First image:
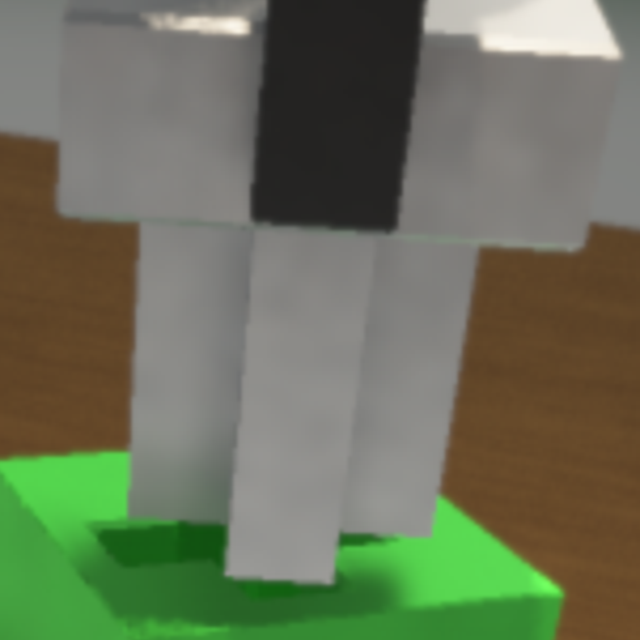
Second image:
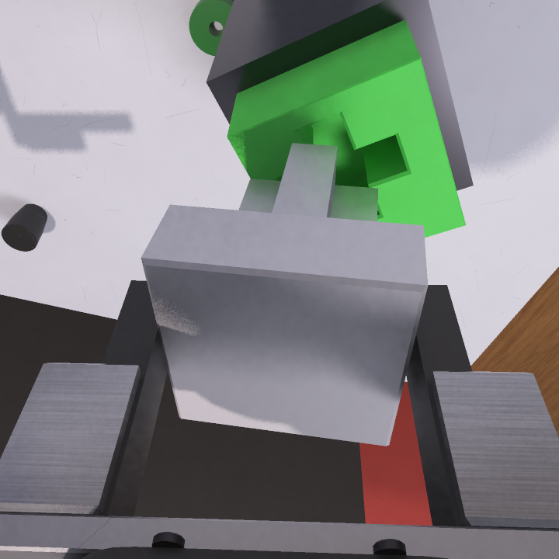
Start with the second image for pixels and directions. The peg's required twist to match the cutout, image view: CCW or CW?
CCW

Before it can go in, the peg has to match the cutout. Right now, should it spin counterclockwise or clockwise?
counterclockwise

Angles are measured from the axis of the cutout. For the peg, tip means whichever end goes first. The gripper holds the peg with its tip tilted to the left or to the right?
The tip is tilted to the right.

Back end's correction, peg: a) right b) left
a

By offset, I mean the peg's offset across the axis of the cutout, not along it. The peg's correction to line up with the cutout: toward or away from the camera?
Toward

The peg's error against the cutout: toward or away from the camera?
Away

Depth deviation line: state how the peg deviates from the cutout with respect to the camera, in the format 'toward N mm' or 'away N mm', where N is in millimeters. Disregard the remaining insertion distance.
away 3 mm

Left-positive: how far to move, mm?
-10 mm

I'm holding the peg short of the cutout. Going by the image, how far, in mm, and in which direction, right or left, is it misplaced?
10 mm, left

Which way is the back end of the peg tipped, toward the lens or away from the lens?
Toward the lens

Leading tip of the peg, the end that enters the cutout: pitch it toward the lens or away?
Toward the lens

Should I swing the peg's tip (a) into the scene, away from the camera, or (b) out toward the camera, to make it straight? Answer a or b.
b
